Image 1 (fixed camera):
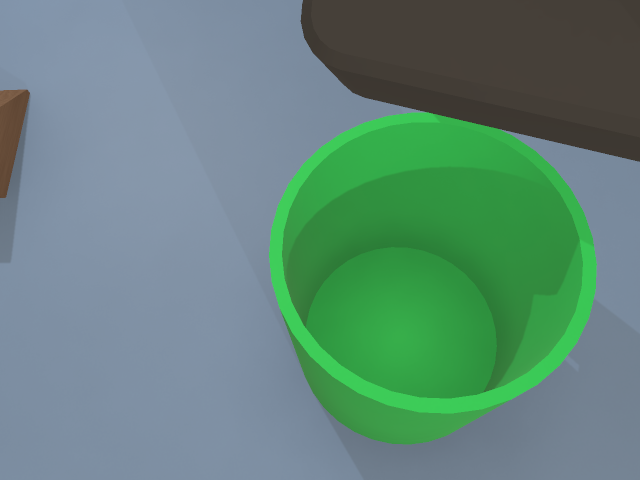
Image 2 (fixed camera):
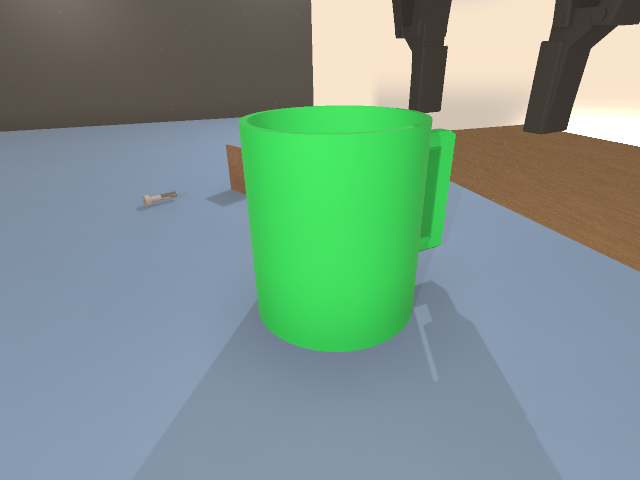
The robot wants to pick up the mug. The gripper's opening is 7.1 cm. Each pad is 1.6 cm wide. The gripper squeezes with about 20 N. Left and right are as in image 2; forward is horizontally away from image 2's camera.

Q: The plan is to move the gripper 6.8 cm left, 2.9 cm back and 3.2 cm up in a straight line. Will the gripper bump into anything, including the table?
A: No
